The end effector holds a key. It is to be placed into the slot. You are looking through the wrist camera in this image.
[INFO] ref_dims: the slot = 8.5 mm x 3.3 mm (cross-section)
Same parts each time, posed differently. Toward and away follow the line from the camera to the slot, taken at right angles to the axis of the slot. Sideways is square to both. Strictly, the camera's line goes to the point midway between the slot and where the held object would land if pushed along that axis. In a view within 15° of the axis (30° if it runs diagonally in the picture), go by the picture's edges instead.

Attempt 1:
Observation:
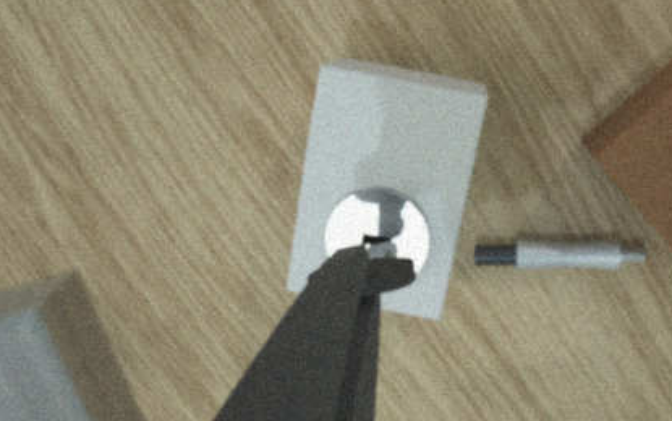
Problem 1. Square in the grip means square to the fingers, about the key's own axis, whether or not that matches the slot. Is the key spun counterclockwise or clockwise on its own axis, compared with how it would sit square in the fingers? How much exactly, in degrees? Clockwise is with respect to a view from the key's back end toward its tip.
6 degrees clockwise
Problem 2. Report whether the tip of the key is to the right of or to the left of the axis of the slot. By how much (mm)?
3.2 mm right

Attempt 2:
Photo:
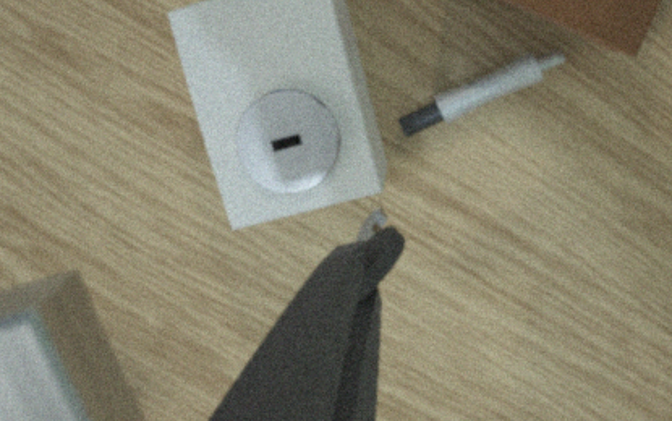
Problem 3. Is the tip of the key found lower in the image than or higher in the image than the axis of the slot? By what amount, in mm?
18.5 mm lower
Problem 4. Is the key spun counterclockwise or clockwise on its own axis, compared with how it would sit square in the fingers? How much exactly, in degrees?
30 degrees counterclockwise
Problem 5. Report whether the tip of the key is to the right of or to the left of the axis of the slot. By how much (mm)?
25.0 mm right

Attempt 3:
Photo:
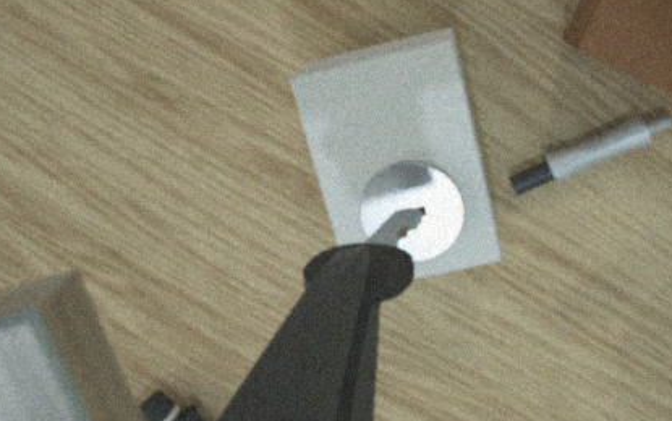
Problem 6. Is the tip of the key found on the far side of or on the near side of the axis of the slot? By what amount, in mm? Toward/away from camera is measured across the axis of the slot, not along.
4.9 mm to the near side
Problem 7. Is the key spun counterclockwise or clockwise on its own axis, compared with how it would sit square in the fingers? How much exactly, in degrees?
11 degrees clockwise
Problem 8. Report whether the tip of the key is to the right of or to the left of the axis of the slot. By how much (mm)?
0.4 mm right

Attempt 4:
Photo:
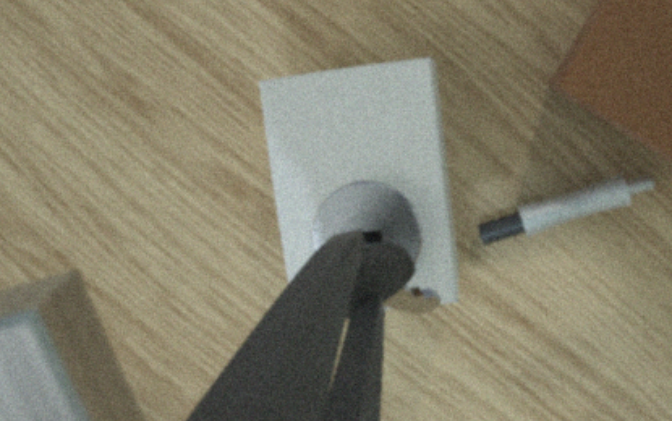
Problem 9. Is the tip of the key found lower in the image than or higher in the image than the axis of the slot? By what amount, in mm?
17.8 mm lower
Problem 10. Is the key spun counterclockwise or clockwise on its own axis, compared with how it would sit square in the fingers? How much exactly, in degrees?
32 degrees counterclockwise
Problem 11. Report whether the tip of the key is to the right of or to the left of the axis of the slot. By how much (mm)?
17.8 mm right

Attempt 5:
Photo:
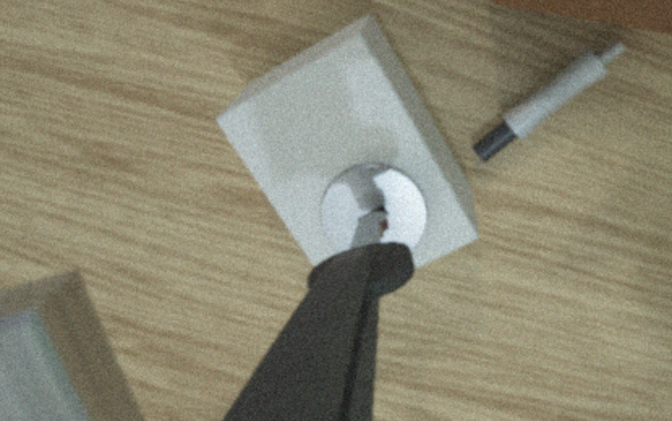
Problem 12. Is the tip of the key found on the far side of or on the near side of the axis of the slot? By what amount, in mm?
2.0 mm to the near side
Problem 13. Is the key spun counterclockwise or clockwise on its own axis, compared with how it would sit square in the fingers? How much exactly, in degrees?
0 degrees
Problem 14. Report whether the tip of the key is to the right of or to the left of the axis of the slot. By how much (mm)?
0.7 mm right

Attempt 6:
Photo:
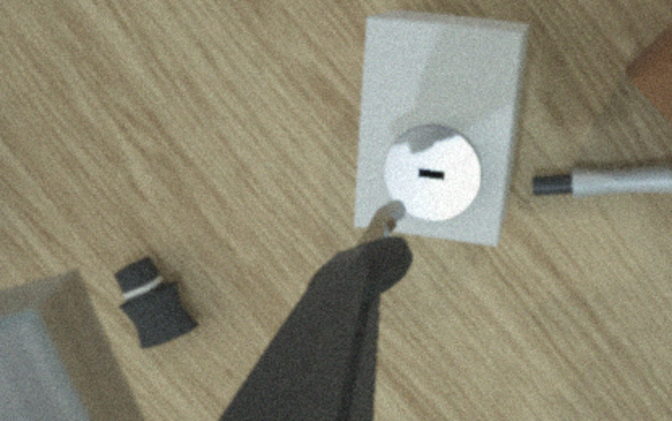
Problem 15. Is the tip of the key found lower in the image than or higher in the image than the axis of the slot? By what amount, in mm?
0.8 mm lower
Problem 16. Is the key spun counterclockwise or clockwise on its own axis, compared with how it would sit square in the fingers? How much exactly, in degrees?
9 degrees counterclockwise
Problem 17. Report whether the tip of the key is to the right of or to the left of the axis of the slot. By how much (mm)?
4.7 mm left

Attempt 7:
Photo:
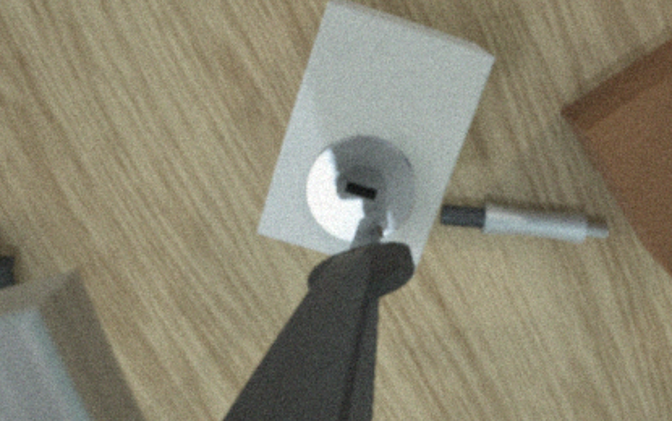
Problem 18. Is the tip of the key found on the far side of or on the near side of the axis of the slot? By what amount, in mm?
6.6 mm to the far side
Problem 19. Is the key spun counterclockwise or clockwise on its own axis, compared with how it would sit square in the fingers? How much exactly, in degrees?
0 degrees
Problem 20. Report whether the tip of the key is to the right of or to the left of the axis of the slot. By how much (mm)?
3.8 mm right

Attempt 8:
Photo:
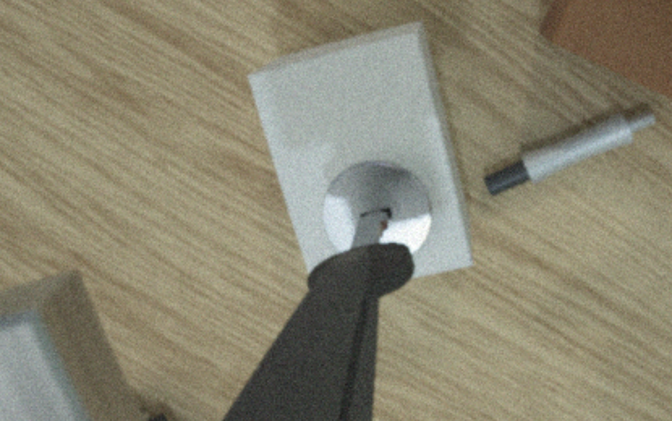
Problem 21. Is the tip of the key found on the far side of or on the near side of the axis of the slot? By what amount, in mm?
0.0 mm
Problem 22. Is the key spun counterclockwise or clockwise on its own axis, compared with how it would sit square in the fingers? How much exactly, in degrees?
0 degrees
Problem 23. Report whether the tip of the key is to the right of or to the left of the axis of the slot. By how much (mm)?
0.0 mm
